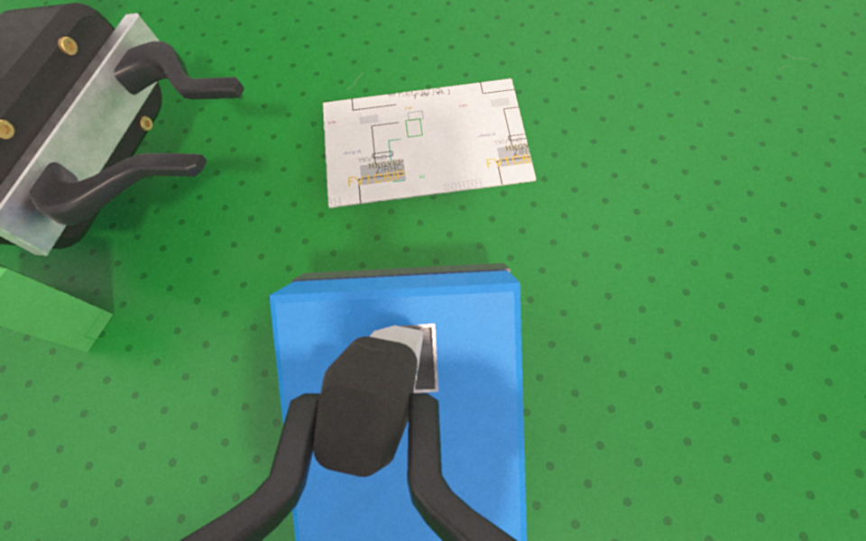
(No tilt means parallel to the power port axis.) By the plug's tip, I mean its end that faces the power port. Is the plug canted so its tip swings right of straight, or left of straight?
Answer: Right
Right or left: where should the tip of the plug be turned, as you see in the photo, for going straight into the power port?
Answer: left
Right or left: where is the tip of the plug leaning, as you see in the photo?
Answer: right
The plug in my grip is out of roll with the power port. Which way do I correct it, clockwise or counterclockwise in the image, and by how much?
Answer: Counterclockwise, by 12°.
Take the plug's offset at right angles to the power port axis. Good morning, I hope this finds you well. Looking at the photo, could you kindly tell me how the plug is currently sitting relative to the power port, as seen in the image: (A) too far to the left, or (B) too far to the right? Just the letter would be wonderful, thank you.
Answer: A
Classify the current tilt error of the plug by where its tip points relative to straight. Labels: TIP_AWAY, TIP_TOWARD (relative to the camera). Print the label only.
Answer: TIP_TOWARD
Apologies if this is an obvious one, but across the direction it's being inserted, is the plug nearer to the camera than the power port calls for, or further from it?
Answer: nearer
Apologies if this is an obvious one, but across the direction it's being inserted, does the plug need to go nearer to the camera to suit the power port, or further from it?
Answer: further
